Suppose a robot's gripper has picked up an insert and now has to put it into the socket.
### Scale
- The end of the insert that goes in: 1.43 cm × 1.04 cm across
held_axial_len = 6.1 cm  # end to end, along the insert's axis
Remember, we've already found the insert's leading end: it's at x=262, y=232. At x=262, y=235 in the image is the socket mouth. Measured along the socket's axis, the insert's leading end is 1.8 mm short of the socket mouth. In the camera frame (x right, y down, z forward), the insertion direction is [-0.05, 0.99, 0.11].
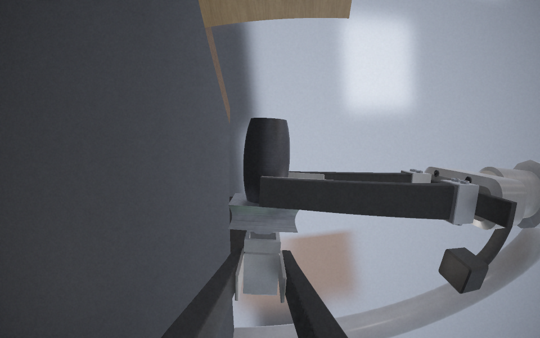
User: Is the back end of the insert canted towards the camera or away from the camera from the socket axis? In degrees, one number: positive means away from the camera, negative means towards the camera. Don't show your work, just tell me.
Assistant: 0
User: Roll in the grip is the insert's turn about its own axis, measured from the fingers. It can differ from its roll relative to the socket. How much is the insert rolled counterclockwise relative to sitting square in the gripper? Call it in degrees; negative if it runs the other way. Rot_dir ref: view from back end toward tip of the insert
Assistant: 0
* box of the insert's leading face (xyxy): [256, 230, 269, 234]
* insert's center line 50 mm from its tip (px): x=267, y=141
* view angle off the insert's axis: 70°
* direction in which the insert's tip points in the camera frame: [-0.05, 0.99, 0.11]
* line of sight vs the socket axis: 69°
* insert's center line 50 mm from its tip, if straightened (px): x=267, y=141
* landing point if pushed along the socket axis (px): x=262, y=235
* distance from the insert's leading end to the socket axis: 0.1 mm
